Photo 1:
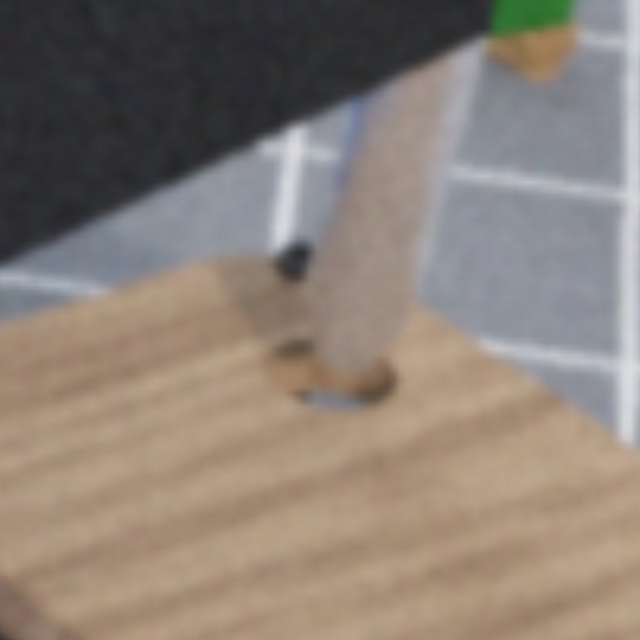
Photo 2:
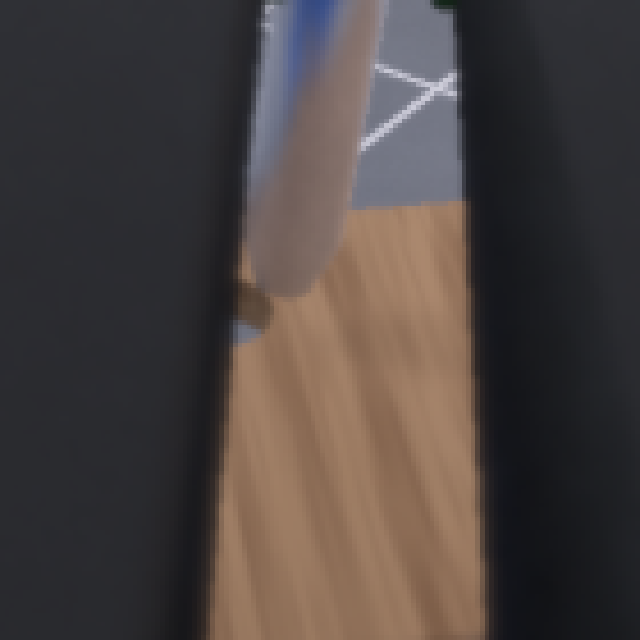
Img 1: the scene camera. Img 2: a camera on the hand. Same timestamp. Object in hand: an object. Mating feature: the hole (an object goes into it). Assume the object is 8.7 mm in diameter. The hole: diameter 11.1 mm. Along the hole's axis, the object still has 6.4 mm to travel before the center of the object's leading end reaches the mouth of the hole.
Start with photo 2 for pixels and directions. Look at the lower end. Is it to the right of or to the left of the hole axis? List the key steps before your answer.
Lower end at (283, 280), hole at (211, 310)
Gap along the axis ≈ 6.4 mm
Pushed straight in, it lands at (282, 337)
Its miss has a component of 71.5 px to the right
Scale that way ≈ 11.37 px/mm
Offset = 71.5 / 11.37 = 6.3 mm
=> Right
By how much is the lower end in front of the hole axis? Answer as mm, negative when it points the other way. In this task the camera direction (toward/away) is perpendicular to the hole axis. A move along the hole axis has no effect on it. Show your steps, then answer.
Photo 2: lower end at (283, 280), hole at (211, 310)
Photo 1: lower end at (344, 353), hole at (330, 373)
Let g be the gap along the axis, d the offset away from photo 2's camera, and s the offset to the right in photo 2
s ≈ 6.3 mm
In photo 2 it looks 2.6 mm out along the axis: 0.79 g + 0.61 d - 0.01 s = 2.6
In photo 1 it looks 0.9 mm across the axis (right is positive): 0.78 d + 0.62 s = 0.9
Solving: g = 6.3 mm, d = -3.9 mm
=> +3.9
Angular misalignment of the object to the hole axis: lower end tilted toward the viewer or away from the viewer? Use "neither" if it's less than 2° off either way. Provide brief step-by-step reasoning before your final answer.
If it were straight, the object would be seen about 53° from end-on
It's seen about 53° from end-on
Its top leans 53 - 53 = 0°
=> neither
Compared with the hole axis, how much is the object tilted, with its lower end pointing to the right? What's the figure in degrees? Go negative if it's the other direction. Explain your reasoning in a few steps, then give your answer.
Lower end at (283, 280)
20 mm back along its center line: (317, 84)
If it were straight, that would be at (287, 81)
The difference has a component of 30.0 px to the right
At about 12.48 px/mm, that's 30.0 / 12.48 = 2.4 mm
Its top leans asin(2.4 / 20) = 7° that way, so its lower end points to the left
=> -7
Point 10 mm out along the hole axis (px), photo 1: (347, 268)
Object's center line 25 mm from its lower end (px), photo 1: (410, 98)
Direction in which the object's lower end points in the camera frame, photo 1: [-0.07, 0.78, 0.62]
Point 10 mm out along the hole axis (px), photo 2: (210, 220)
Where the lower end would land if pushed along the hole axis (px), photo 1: (333, 420)
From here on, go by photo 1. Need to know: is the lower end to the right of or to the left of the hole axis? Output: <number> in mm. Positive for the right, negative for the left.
+0.9
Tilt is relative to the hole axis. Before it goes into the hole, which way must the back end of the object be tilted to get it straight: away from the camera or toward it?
The back end must be tilted 6° away from the camera.
